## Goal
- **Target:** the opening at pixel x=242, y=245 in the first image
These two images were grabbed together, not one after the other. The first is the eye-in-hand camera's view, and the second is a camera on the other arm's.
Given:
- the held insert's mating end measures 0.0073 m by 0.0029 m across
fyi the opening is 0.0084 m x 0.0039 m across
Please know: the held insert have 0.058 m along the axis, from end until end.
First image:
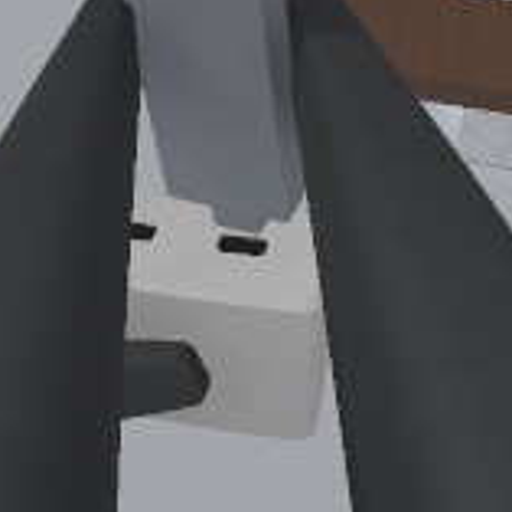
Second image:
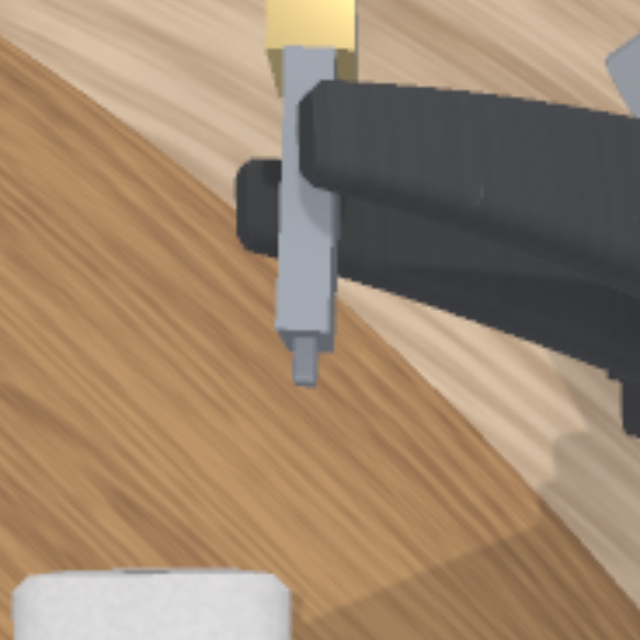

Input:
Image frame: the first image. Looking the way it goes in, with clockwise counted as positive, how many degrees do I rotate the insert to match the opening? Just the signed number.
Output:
-13.5

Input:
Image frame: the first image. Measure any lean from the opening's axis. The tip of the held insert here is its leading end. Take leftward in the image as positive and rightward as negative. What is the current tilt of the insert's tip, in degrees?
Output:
-6.0°

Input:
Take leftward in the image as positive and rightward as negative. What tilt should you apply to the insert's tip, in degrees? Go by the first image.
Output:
6.0°

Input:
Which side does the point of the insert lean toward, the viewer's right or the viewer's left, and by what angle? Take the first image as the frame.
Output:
The viewer's right, 6.0°

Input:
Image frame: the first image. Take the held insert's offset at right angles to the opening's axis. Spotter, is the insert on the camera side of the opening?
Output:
Yes

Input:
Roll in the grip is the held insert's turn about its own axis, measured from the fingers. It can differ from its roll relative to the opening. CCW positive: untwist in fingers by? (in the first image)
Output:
+27.3°

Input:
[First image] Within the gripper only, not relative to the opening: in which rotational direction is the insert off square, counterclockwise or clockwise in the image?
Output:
Clockwise

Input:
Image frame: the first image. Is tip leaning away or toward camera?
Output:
away
